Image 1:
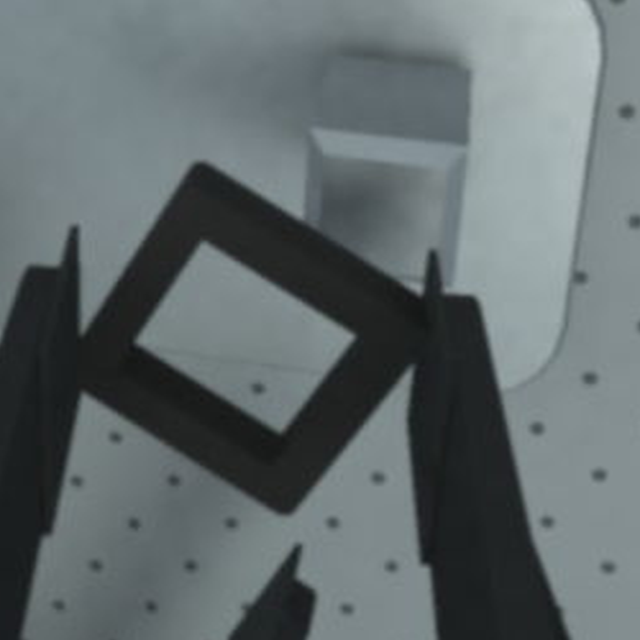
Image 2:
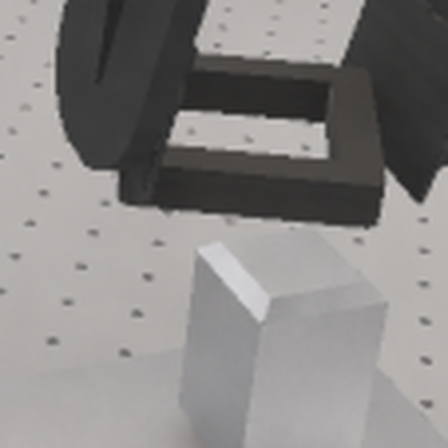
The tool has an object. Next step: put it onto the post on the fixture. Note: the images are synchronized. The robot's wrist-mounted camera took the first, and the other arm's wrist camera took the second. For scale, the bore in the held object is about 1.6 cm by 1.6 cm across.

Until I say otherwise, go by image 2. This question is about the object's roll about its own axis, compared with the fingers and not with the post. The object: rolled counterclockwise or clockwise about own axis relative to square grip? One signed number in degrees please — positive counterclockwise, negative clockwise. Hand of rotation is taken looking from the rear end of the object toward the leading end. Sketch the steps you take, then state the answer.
Across its leading end, its midline runs from [124, 143] to [369, 165]
Square in the fingers, that would run from [134, 172] to [352, 137]
So it's rolled about 27° clockwise
So: -27
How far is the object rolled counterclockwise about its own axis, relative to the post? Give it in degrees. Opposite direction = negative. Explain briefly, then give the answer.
Across its leading end, its midline runs from [124, 143] to [369, 165]
Matched to the post, that would run from [134, 172] to [352, 137]
So it's rolled about 27° clockwise
So: -27
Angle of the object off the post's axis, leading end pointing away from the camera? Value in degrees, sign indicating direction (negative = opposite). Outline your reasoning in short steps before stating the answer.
If it were straight, the object would be seen about 63° from end-on
It's seen about 61° from end-on
Its rear end leans 63 - 61 = 2° toward the camera, so its leading end points away from the camera
So: 2
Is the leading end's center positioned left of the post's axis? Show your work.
Leading end at [246, 154], post at [292, 260]
Gap along the axis ≈ 16.4 mm
Pushed straight on, it lands at [227, 294]
Its miss has a component of 59.5 px left
Scale that way ≈ 9.5 px/mm
Offset = 59.5 / 9.5 = 6.3 mm
So: Yes
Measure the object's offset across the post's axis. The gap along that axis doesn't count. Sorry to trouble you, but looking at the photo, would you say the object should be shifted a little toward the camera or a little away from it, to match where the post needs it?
away
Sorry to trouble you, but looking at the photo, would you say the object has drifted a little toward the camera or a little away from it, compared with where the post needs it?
toward
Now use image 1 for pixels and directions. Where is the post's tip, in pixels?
[380, 216]
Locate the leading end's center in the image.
[249, 326]
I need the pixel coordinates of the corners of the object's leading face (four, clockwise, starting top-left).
[197, 154], [439, 304], [296, 485], [74, 346]
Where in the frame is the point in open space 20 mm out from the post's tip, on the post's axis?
[361, 323]
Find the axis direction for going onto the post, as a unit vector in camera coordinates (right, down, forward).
[0.21, -0.31, 0.93]
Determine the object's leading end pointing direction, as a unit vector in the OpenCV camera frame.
[0.24, -0.34, 0.91]
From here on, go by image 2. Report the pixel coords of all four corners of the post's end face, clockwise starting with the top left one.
[219, 241], [313, 227], [368, 281], [270, 297]
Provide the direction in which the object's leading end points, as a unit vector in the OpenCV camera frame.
[-0.05, 0.85, 0.52]
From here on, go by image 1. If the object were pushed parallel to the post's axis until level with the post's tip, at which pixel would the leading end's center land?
[276, 240]
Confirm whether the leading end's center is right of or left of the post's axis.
Left
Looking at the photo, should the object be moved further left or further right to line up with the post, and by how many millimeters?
Further right, 9.3 mm
